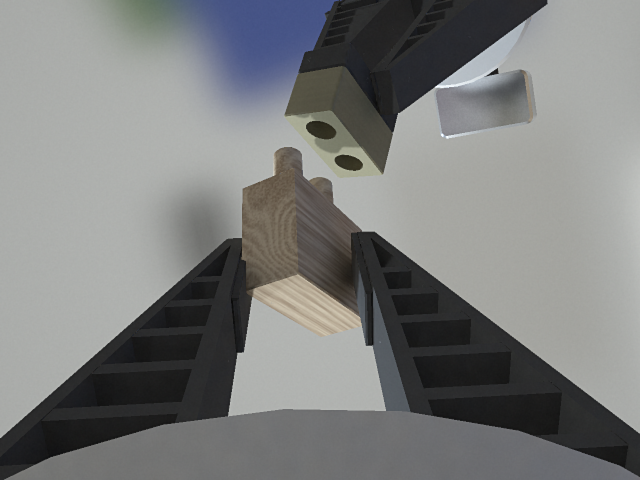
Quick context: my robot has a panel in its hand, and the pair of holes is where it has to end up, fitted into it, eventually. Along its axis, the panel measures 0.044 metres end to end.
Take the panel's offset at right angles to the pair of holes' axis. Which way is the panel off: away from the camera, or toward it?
away

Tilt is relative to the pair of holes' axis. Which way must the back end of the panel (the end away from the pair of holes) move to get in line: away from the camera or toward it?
Away from the camera

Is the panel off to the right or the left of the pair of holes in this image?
The left

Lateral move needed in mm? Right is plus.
7.0 mm

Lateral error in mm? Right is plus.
-7.0 mm

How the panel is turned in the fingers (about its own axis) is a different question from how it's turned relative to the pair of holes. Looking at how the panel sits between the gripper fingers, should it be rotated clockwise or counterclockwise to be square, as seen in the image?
Clockwise

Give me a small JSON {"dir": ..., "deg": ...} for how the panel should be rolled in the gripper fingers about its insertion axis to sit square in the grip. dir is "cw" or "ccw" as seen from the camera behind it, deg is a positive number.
{"dir": "cw", "deg": 30}

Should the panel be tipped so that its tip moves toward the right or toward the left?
Its tip should move toward the right.
